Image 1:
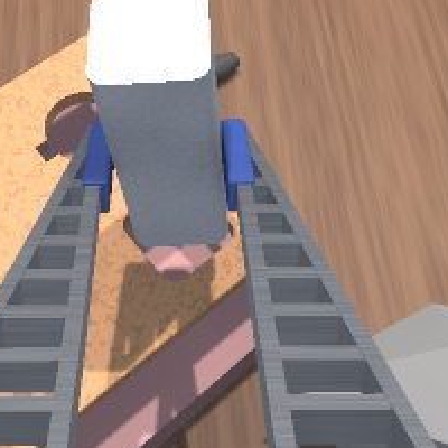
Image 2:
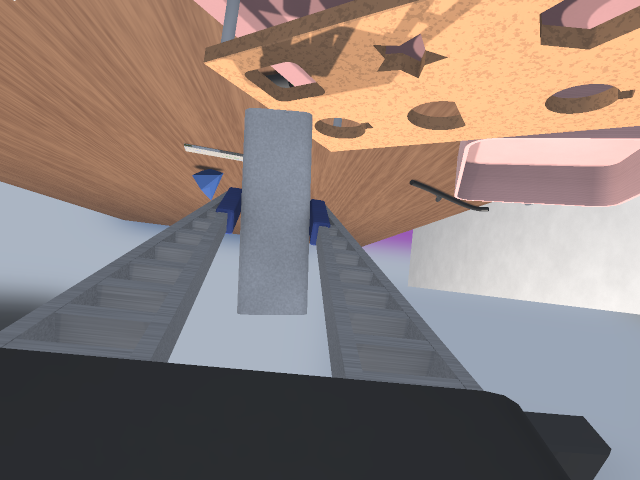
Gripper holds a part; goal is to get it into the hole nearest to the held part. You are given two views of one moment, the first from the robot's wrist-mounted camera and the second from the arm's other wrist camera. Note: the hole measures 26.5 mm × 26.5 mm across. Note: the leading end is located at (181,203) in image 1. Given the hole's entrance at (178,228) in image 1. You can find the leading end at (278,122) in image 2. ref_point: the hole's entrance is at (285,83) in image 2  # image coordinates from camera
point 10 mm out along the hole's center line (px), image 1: (178,213)
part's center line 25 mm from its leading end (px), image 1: (172,158)
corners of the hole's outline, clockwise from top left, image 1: (116,222), (183,173), (240,233), (172,287)
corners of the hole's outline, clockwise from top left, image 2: (240,73), (293,60), (328,94), (279,102)
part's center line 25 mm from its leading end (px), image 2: (276,182)
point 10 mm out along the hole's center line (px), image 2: (282,106)
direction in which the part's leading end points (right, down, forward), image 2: [0.03, -1.00, 0.06]
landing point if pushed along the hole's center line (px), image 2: (283,82)
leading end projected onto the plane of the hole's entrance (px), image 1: (180,229)
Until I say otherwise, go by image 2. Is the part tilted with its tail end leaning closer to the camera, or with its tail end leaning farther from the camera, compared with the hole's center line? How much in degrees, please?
1.0 degrees farther
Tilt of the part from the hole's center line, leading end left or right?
left
